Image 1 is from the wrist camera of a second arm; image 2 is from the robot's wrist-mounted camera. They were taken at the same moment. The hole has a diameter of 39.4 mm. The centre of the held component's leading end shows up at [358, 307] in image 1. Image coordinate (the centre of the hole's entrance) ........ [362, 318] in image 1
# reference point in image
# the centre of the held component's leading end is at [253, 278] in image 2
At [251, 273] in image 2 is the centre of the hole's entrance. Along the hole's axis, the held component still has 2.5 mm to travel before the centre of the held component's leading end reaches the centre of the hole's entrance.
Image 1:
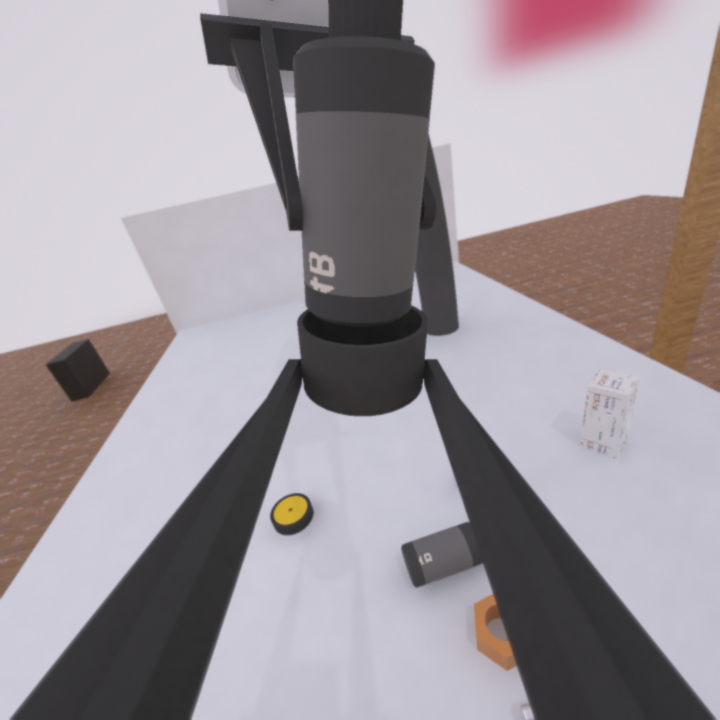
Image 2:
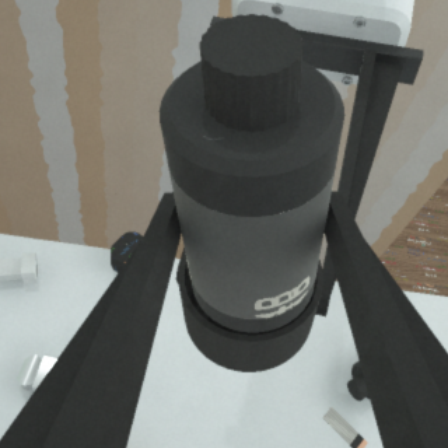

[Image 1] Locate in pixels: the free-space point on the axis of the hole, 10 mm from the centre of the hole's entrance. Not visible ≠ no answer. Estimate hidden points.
[362, 289]

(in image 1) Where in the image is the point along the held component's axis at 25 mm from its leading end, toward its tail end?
[360, 229]

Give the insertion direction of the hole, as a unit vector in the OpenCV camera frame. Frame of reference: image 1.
[0.01, 0.87, 0.50]

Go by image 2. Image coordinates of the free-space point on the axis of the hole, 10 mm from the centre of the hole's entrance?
[252, 255]

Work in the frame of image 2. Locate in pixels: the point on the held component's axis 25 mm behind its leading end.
[252, 228]

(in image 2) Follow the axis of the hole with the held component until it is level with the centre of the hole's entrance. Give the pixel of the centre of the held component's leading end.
[253, 283]

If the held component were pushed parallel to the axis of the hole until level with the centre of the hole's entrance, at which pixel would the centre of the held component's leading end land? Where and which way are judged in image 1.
[358, 315]

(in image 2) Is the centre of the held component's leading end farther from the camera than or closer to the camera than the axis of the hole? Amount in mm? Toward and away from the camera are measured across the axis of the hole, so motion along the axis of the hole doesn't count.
3.4 mm closer

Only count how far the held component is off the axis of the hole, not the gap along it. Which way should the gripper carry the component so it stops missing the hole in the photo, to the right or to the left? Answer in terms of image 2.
It should carry it to the left.

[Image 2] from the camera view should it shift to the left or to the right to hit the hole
to the left

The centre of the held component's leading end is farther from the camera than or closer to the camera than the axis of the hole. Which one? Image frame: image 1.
farther

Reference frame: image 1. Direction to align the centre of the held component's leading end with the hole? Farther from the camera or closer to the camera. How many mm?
3.2 mm closer
